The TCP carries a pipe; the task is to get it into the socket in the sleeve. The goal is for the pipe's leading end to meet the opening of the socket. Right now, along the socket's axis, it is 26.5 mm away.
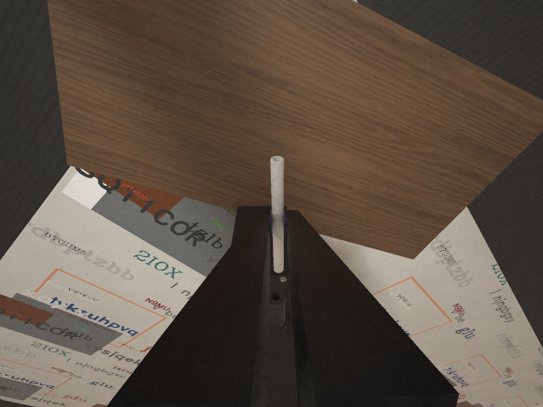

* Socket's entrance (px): (275, 296)
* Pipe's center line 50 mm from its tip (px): (277, 203)
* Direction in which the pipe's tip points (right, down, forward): [0.01, 0.80, 0.60]
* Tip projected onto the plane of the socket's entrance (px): (278, 294)
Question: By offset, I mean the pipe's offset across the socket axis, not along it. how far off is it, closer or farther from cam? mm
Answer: farther, 1.2 mm
